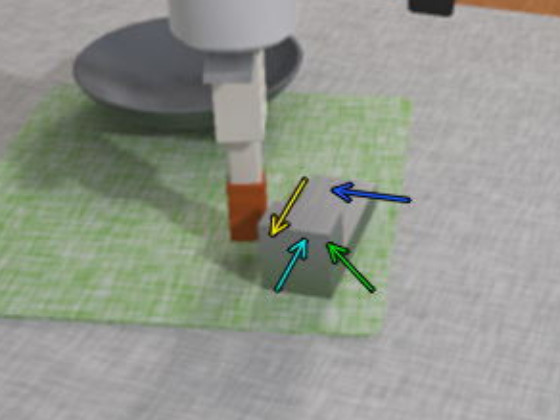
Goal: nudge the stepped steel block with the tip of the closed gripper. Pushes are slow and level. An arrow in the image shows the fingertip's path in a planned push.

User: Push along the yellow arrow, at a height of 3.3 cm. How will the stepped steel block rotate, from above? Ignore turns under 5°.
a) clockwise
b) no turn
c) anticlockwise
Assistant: c
